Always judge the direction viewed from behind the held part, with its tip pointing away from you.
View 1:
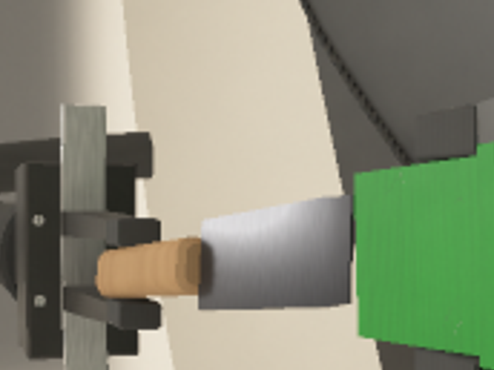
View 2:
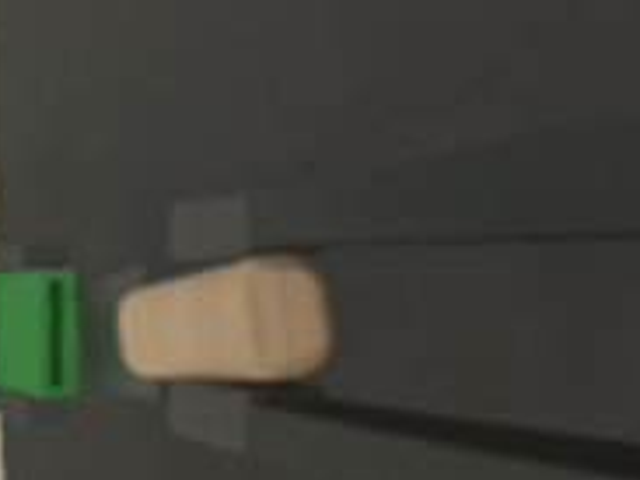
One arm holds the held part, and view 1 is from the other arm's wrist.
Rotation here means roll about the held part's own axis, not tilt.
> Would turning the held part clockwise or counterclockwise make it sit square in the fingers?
Clockwise

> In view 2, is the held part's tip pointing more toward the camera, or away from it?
Away
